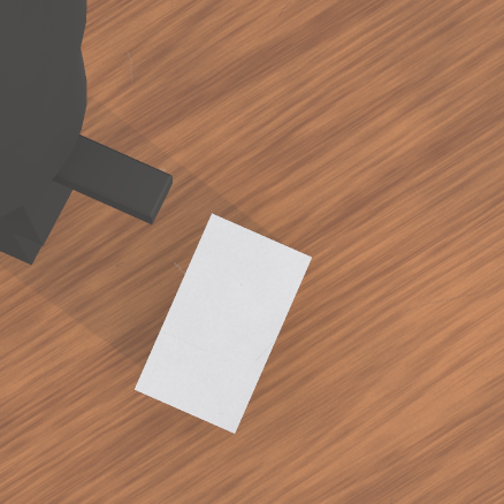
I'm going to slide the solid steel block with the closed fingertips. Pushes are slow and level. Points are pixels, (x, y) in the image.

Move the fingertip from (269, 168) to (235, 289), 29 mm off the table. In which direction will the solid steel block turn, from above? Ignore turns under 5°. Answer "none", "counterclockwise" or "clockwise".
none
